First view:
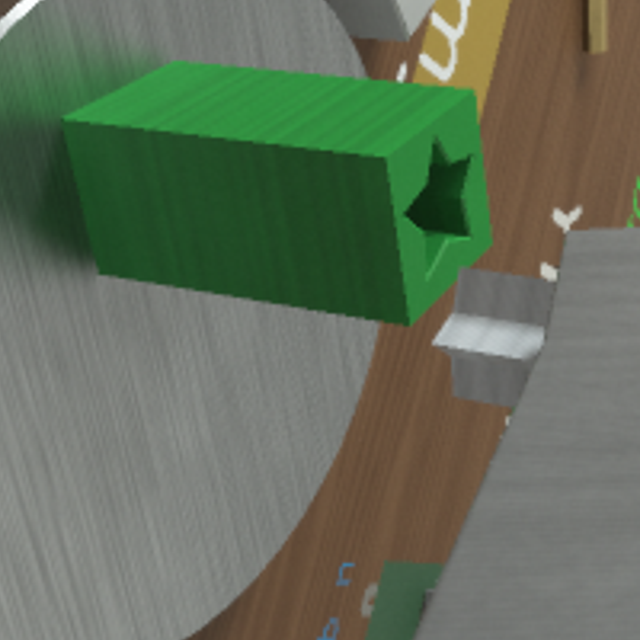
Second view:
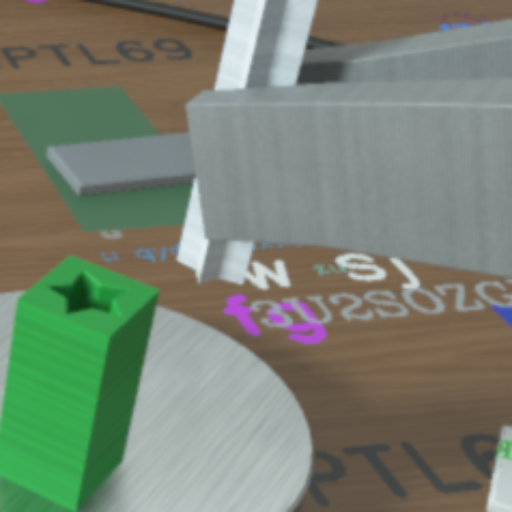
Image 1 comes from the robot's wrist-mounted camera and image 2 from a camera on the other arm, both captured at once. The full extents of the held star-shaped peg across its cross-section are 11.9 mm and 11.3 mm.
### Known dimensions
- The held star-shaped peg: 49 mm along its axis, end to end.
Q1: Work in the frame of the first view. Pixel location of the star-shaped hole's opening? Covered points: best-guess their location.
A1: (443, 204)

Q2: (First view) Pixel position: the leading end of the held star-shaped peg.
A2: (467, 327)

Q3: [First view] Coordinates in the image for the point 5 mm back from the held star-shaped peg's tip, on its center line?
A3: (516, 335)

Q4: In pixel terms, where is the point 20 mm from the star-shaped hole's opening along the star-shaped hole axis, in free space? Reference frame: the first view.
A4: (613, 226)

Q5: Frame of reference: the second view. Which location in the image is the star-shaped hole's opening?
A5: (89, 294)

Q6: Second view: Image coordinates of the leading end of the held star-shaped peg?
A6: (214, 267)

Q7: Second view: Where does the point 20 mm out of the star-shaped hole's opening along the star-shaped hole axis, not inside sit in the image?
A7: (106, 197)

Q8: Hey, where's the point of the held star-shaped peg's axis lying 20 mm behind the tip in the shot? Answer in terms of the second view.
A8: (240, 160)

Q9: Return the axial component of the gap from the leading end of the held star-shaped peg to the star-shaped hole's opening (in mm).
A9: 14

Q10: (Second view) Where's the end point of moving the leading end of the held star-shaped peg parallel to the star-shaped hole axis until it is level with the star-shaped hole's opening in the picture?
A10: (197, 336)

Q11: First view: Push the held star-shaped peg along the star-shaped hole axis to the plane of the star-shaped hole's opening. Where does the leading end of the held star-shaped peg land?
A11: (332, 304)

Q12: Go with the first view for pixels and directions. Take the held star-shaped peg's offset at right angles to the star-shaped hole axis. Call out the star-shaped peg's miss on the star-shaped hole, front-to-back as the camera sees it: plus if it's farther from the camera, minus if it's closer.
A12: -18 mm

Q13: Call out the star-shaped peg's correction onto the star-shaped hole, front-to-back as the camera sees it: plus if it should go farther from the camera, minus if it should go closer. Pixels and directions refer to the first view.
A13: +18 mm

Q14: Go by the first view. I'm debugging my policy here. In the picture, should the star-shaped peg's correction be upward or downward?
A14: Upward
